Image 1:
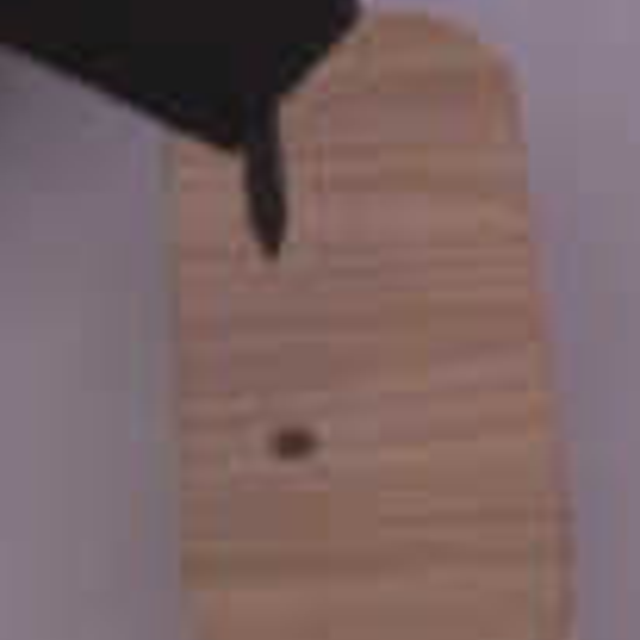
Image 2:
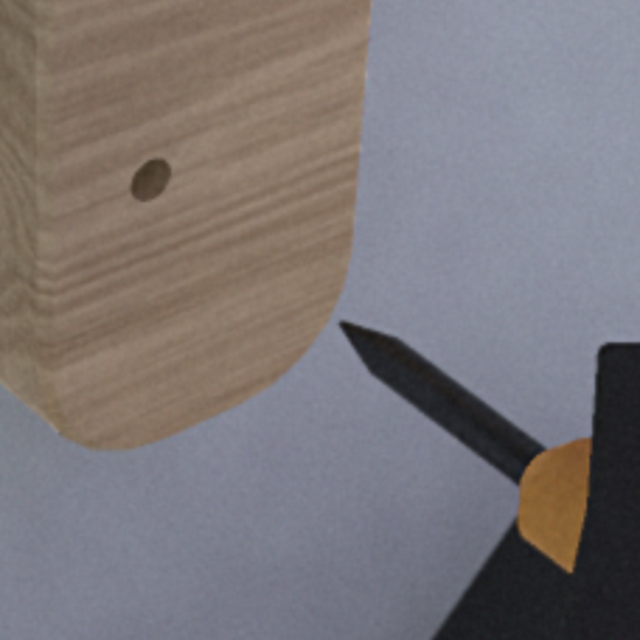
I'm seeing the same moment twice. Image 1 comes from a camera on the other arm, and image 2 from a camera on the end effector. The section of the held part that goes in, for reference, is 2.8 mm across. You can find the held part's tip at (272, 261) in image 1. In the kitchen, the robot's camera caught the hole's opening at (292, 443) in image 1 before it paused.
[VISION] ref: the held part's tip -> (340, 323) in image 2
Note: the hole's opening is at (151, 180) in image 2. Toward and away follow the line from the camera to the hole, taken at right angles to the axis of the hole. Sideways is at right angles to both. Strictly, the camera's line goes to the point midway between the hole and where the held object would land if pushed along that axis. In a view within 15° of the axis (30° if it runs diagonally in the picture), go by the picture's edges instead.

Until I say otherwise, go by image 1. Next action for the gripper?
It's lined up and straight, so guide it straight in.
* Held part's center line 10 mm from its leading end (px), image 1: (261, 155)
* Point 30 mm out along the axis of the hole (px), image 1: (259, 139)
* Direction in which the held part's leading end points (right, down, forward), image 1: [0.02, 0.64, 0.77]
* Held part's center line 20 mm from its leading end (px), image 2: (570, 495)
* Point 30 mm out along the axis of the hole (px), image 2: (468, 419)
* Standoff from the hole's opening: 18.6 mm
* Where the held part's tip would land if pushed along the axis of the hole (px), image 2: (150, 180)
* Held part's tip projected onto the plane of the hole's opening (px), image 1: (292, 443)
